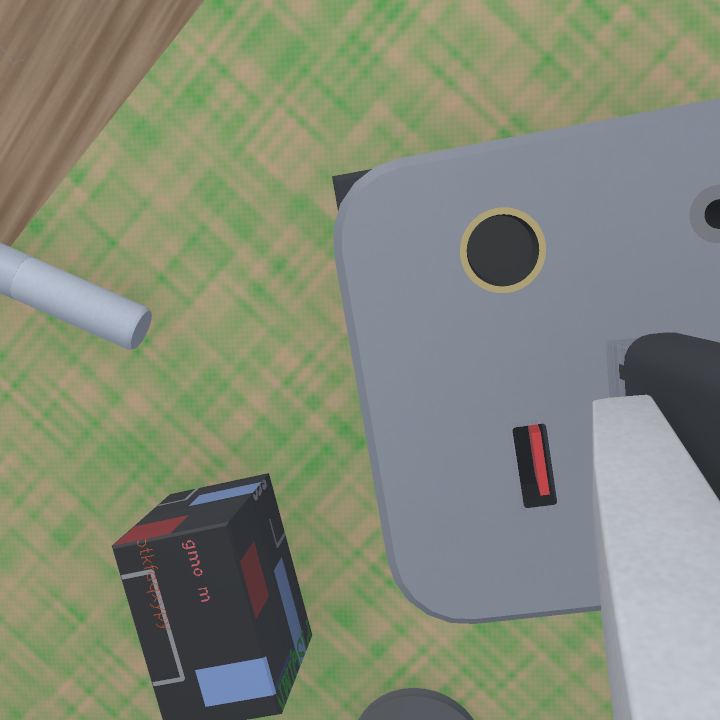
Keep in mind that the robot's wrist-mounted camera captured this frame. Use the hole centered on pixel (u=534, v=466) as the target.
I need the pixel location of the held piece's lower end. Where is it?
(624, 384)
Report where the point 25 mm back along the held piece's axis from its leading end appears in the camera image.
(709, 420)
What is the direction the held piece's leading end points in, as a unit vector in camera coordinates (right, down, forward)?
[-0.05, -0.13, 0.99]
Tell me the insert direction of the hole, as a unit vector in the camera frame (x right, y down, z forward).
[0.12, -0.15, 0.98]
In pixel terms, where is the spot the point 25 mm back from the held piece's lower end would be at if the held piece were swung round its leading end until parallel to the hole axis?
(666, 426)
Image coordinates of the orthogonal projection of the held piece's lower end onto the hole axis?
(540, 485)
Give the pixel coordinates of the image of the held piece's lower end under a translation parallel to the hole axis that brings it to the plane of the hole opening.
(612, 372)
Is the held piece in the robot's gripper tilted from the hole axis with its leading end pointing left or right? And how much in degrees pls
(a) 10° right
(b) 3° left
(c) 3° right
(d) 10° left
d
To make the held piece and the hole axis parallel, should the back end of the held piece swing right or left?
left
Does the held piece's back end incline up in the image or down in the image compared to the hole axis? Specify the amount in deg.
up, 1°
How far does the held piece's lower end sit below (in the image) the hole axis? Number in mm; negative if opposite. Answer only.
-14
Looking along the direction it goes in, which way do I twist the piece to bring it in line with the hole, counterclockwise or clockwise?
Twist it 4° counterclockwise.
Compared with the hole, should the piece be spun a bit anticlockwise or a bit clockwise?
anticlockwise
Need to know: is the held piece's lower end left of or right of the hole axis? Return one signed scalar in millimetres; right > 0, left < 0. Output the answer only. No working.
11
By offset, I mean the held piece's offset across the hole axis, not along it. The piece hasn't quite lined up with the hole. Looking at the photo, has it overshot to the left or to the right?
It has overshot to the right.
